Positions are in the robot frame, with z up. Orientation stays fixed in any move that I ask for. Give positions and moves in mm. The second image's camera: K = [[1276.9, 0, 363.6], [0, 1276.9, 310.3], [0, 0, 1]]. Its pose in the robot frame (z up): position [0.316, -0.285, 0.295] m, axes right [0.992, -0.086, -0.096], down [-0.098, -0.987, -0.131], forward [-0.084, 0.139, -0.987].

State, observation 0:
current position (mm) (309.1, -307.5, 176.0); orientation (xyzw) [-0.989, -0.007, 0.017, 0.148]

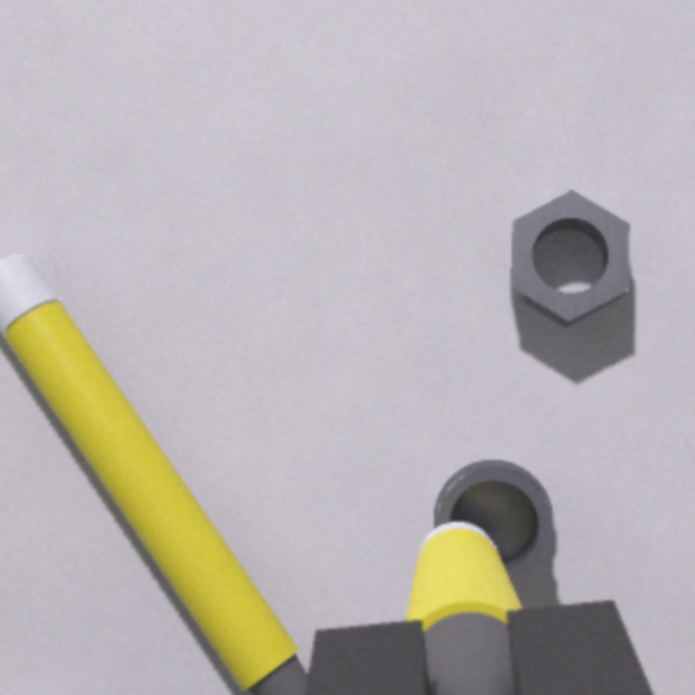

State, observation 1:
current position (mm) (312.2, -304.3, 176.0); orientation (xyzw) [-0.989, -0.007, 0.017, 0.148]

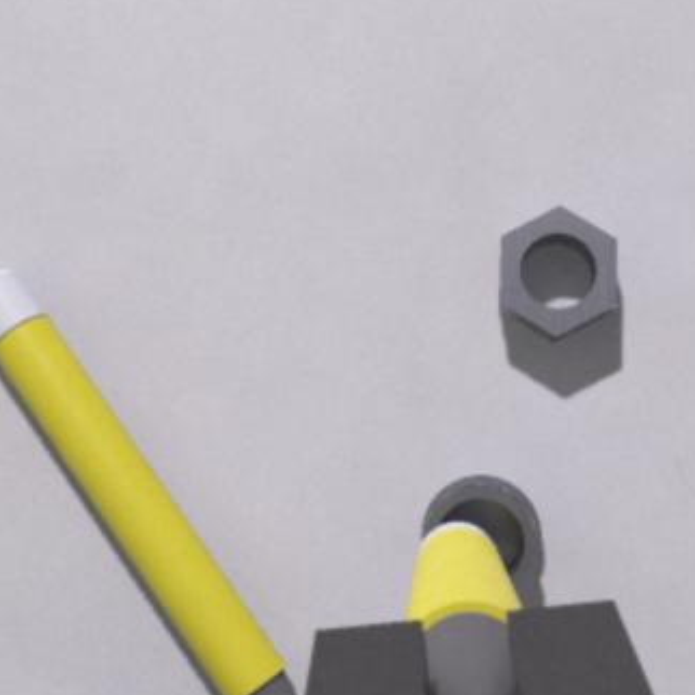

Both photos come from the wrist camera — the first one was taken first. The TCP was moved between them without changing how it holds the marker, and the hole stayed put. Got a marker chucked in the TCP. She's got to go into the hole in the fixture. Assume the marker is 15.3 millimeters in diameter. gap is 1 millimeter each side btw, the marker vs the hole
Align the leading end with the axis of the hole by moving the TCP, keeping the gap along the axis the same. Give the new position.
(316.6, -301.4, 176.0)
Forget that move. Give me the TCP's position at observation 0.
(309.1, -307.5, 176.0)
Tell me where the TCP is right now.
(312.2, -304.3, 176.0)
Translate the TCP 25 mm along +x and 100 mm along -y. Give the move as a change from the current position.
(25.0, -100.0, 0.0)
